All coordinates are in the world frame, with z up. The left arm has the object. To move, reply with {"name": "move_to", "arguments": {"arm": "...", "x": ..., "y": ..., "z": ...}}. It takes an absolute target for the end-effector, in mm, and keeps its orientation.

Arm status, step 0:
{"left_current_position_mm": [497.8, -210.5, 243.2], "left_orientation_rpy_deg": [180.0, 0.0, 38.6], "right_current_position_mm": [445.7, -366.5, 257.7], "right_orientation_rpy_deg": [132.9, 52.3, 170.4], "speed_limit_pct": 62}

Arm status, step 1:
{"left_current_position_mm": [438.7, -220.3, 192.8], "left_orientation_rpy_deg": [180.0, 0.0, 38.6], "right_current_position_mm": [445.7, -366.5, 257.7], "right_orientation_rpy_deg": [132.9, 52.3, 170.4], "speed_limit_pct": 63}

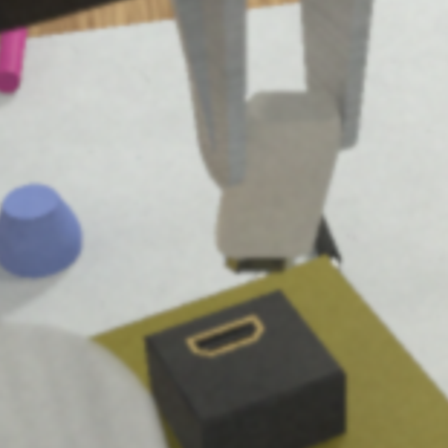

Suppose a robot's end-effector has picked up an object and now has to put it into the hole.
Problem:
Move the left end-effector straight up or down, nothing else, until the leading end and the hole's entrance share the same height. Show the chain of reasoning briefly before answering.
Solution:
Now at [438.7, -220.3, 192.8]
Move by [0.0, 0.0, -25.2]
x: 438.7 + 0.0 = 438.7
y: -220.3 + 0.0 = -220.3
z: 192.8 - 25.2 = 167.6
=> {"name": "move_to", "arguments": {"arm": "left", "x": 438.7, "y": -220.3, "z": 167.6}}

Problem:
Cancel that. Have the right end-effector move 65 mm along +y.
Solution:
{"name": "move_to", "arguments": {"arm": "right", "x": 445.7, "y": -301.5, "z": 257.7}}

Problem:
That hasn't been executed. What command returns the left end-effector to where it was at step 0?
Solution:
{"name": "move_to", "arguments": {"arm": "left", "x": 497.8, "y": -210.5, "z": 243.2}}
